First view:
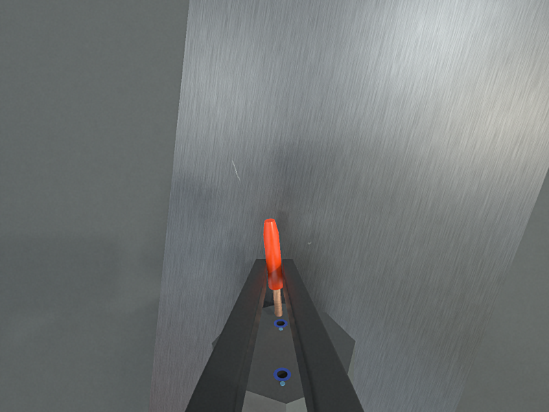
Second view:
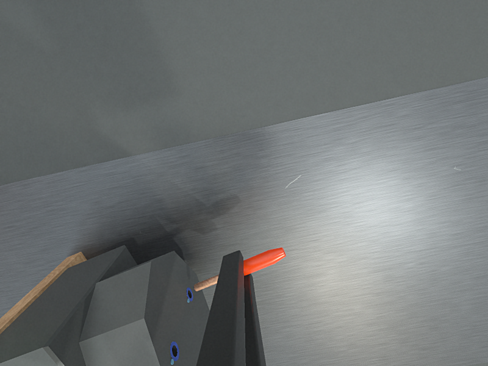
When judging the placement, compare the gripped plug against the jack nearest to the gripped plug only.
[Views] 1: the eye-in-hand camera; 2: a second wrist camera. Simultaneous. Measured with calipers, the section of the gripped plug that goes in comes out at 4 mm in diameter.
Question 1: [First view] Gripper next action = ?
Swing the gripped plug's rear end 4.0 degrees right and 3.7 degrees to the far side, pivoting on its leading end. Shift the gripped plug 0.08 cm right and 0.26 cm to the near side. Then push it straight in.
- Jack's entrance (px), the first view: [280, 323]
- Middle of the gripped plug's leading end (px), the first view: [278, 315]
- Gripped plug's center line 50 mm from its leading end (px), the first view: [270, 228]
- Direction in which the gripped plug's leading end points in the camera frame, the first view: [0.09, 0.95, 0.29]
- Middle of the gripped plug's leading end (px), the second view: [195, 288]
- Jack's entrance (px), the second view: [189, 294]
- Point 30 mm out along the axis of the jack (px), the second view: [239, 275]
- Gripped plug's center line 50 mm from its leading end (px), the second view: [276, 254]
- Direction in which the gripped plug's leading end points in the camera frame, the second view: [-0.89, 0.42, 0.19]
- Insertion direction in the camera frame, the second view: [-0.92, 0.38, 0.11]
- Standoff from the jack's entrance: 0.32 cm
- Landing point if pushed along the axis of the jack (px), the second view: [189, 290]
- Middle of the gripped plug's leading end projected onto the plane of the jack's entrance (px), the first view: [278, 320]
